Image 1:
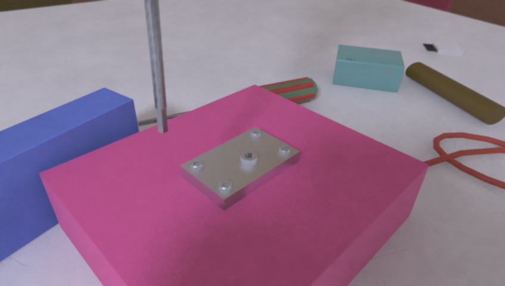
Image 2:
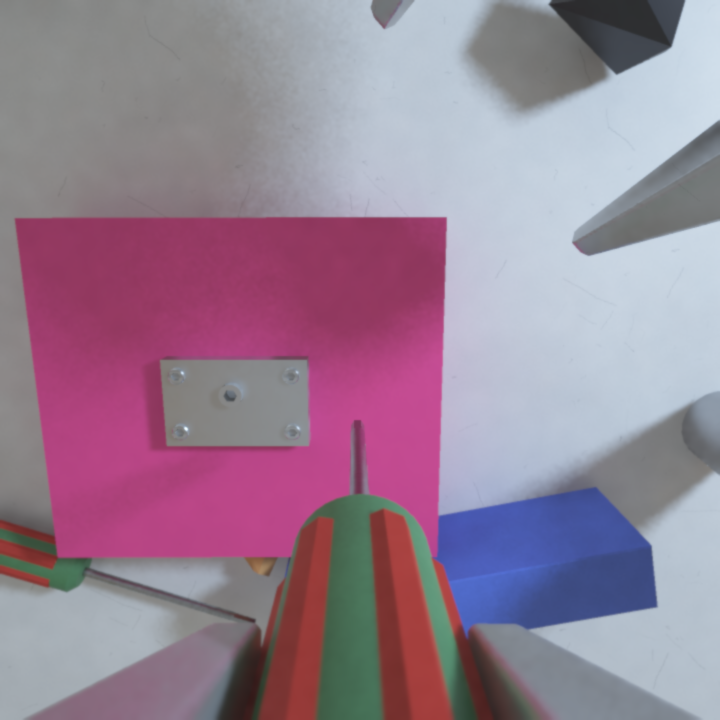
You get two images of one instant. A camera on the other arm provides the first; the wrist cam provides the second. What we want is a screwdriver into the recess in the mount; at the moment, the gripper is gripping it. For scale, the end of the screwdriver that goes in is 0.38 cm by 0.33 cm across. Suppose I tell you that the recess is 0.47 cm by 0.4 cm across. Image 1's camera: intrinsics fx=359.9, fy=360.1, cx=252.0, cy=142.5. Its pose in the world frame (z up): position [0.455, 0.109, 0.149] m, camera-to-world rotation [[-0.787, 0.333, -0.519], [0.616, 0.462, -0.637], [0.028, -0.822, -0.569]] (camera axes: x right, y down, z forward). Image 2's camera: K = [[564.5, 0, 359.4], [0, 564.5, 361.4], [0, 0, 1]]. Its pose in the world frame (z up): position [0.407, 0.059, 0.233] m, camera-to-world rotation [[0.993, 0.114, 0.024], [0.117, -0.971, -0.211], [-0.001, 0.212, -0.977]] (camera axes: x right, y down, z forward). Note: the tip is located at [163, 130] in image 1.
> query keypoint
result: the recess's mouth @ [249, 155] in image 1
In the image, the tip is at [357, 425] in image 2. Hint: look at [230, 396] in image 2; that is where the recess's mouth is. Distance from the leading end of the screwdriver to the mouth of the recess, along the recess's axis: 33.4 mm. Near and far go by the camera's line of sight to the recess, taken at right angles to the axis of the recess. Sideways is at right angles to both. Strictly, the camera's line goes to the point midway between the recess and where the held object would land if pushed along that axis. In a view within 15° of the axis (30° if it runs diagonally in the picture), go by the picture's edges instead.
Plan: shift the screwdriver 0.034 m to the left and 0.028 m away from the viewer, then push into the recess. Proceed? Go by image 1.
No. That move goes the wrong way. Swing the screwdriver's rear end 3° to the left and 4° away from the viewer, pivoting on its tip. Shift the screwdriver 0.034 m to the right and 0.028 m away from the viewer. Then push it straight in.
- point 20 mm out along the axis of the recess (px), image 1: [250, 119]
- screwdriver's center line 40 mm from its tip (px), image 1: [152, 16]
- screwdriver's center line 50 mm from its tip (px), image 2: [359, 484]
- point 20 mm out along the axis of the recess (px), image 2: [215, 413]
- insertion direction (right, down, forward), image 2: [0.00, -0.21, 0.98]
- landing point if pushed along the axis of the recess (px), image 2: [358, 393]
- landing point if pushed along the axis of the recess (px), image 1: [172, 200]
